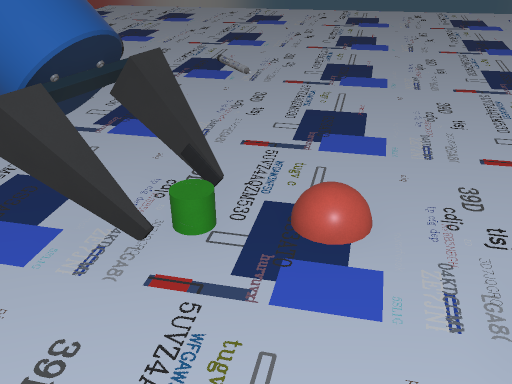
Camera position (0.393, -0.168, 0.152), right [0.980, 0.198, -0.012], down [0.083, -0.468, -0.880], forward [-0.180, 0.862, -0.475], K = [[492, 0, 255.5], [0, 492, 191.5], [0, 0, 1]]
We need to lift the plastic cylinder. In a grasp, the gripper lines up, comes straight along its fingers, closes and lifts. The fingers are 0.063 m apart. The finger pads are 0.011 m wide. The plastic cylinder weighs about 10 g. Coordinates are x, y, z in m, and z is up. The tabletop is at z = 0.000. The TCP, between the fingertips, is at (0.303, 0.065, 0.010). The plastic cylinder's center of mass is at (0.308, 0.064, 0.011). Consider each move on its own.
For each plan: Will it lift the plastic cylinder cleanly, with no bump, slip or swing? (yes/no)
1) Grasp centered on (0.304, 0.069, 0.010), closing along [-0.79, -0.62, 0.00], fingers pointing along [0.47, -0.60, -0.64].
yes
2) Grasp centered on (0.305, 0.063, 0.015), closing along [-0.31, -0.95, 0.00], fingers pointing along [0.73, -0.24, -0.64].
yes
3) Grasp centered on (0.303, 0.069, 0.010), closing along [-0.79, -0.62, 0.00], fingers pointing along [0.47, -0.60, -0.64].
yes
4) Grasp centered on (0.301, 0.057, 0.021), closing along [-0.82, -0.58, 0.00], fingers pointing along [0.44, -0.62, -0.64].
yes
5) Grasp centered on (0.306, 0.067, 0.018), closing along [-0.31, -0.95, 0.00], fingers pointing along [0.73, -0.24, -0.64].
yes
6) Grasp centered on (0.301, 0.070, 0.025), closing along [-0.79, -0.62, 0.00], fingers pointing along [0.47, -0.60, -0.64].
no
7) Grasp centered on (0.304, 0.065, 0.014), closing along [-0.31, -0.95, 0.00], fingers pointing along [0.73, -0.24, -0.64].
yes
